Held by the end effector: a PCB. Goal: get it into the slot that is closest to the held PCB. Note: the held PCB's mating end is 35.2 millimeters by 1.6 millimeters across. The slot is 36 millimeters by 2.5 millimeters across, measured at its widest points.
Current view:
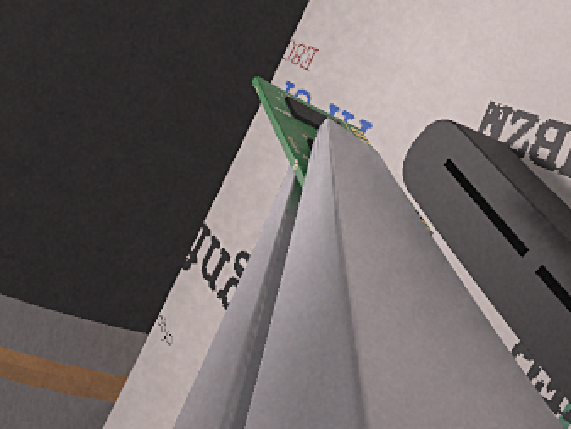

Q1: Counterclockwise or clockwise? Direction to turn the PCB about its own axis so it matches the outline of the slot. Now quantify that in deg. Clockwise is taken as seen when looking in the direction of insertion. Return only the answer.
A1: 0°

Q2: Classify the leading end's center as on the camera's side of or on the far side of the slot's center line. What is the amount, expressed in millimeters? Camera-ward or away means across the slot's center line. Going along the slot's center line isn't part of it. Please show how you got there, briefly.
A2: Leading end at (391, 179), slot at (483, 204)
Gap along the axis ≈ 30.3 mm
Pushed straight in, it lands at (479, 204)
Its miss has a component of 3.6 px away from the camera
Scale that way ≈ 3.25 px/mm
Offset = 3.6 / 3.25 = 1.1 mm
Answer: 1.1 mm to the far side

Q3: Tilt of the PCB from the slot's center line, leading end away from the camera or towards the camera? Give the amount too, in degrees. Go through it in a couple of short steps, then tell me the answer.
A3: Leading end at (391, 179)
30 mm back along its center line: (279, 130)
If it were straight, that would be at (272, 139)
The difference has a component of 2.8 px towards the camera
At about 2.96 px/mm, that's 2.8 / 2.96 = 0.9 mm
Its tail end leans asin(0.9 / 30) = 2° that way, so its leading end points away from the camera
Answer: 2° away
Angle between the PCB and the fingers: 64°
